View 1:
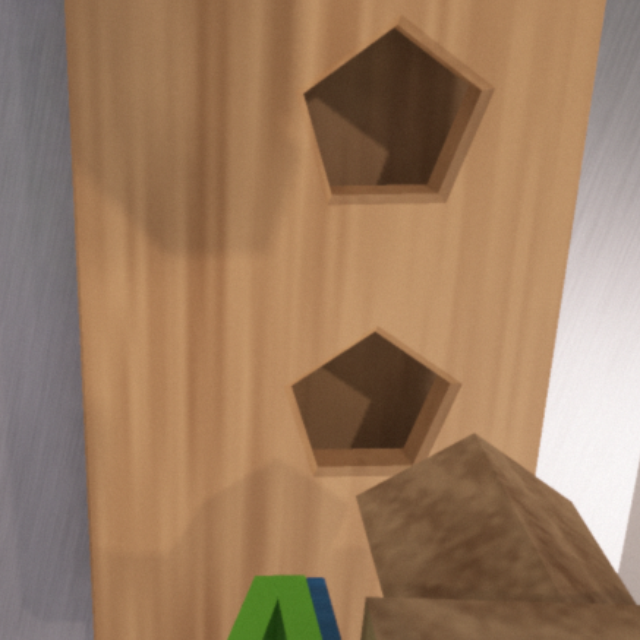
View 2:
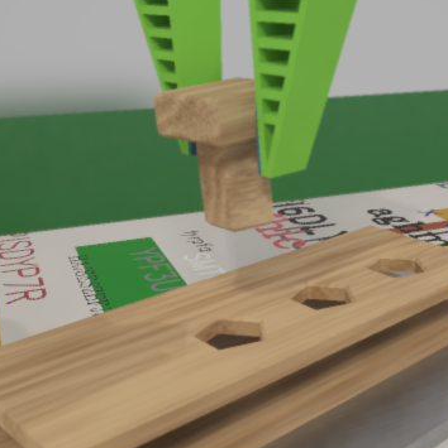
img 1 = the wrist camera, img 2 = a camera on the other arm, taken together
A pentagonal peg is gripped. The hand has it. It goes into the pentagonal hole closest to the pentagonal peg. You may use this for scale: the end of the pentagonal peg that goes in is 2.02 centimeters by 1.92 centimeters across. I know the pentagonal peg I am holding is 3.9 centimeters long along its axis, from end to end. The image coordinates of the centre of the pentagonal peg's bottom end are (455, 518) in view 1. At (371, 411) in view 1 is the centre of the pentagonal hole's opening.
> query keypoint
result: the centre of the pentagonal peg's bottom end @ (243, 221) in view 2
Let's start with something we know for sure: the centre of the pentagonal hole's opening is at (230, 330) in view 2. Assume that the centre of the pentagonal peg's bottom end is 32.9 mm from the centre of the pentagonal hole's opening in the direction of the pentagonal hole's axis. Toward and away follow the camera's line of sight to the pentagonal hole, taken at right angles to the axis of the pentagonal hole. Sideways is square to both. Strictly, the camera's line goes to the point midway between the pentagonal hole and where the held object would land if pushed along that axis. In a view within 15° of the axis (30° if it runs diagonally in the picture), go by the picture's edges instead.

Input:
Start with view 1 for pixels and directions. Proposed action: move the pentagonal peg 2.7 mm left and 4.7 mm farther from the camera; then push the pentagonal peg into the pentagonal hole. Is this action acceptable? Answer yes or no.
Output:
No. Tilt the pentagonal peg's tail end 4 degrees right and 2 degrees closer to the camera, pivoting on its leading end. Then make that move, and push it straight in.

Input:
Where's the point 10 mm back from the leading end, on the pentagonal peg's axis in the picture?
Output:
(486, 591)

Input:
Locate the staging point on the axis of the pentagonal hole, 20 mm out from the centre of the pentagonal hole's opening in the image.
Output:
(412, 494)

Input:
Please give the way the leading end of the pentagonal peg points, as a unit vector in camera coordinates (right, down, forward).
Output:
[0.04, -0.40, 0.91]

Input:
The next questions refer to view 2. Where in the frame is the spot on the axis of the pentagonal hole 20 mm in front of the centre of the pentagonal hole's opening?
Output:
(229, 267)

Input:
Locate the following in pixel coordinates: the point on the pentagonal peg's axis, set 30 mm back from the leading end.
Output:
(232, 119)

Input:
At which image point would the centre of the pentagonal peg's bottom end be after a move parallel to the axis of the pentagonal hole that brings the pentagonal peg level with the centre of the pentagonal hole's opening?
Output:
(245, 325)

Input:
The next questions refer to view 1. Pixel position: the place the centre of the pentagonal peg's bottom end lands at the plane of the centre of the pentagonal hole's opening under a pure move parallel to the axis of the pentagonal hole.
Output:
(375, 374)
